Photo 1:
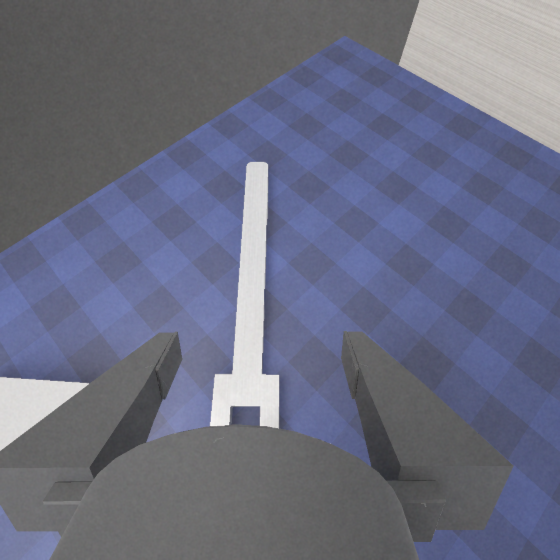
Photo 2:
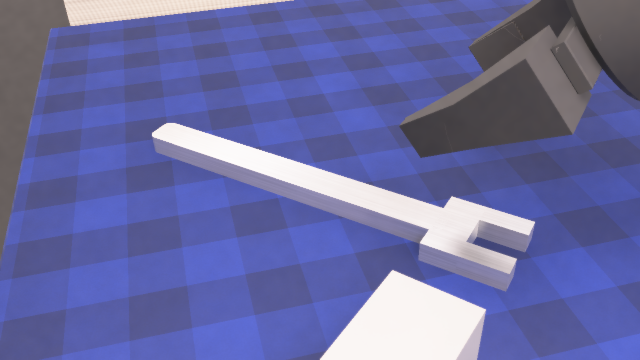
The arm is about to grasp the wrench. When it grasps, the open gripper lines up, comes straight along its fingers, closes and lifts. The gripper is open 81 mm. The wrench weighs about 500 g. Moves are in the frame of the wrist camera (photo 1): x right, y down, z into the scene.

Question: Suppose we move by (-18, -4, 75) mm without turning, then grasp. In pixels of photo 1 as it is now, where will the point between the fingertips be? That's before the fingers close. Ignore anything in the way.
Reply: (243, 318)

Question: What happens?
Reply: It's held firmly, and lifts cleanly.

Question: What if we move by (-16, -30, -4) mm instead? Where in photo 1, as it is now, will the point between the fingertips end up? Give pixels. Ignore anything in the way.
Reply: (228, 286)

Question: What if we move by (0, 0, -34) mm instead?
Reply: (256, 362)

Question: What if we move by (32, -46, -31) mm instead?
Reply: (336, 247)

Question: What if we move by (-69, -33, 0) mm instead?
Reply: (123, 279)

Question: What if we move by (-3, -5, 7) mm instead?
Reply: (255, 333)

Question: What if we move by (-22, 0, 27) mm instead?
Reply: (226, 335)

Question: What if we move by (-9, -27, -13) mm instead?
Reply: (239, 292)
